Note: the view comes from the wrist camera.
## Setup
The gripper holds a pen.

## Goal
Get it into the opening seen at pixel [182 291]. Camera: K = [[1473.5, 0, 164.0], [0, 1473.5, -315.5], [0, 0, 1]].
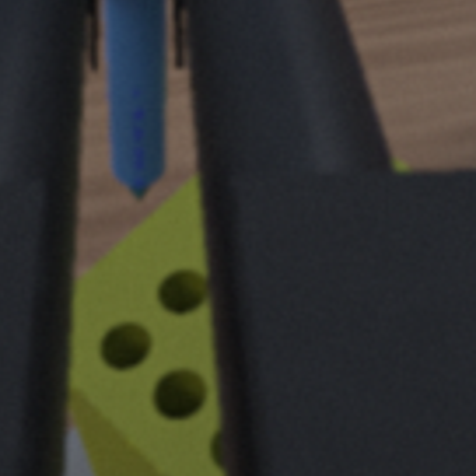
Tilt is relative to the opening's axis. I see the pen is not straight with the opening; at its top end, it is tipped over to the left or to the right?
It is tipped to the right.
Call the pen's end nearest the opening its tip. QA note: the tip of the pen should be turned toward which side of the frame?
Right
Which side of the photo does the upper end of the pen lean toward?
The right.
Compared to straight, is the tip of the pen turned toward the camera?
No
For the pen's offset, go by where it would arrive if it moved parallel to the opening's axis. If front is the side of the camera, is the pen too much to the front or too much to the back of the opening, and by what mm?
Too much to the front, 8.0 mm.
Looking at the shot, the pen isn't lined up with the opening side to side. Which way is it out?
Left
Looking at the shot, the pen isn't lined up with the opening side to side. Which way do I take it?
Right
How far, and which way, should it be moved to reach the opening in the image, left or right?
2.4 mm right
